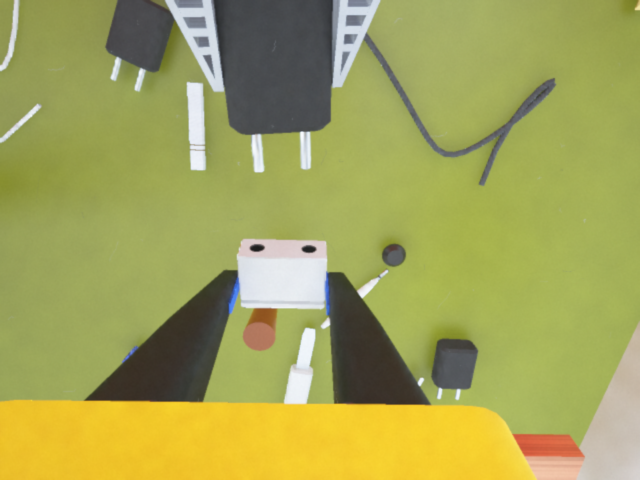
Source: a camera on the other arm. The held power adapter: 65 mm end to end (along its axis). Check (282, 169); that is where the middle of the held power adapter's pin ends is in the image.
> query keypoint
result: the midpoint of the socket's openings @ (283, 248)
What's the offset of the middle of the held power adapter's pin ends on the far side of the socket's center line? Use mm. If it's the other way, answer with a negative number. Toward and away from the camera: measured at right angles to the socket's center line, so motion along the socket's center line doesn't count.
30.9
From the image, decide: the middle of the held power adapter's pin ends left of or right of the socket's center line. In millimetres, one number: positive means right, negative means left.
0.2
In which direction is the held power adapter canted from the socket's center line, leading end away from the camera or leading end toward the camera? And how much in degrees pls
3 degrees away
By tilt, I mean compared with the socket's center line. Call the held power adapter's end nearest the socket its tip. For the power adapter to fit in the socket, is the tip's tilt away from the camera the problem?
Yes
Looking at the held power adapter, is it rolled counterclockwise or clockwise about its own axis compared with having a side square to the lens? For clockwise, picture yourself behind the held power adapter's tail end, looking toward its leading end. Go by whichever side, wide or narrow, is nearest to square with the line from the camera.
counterclockwise
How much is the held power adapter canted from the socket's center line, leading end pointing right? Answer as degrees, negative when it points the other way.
2
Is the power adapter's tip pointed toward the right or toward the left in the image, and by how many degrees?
Toward the right, 2°
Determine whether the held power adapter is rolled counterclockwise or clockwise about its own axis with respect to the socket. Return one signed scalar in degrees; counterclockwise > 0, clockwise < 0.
9
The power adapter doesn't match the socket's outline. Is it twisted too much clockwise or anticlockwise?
anticlockwise
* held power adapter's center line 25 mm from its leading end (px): (279, 107)
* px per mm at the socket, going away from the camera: 1.5
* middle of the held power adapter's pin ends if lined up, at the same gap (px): (282, 202)
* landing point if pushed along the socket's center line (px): (283, 210)
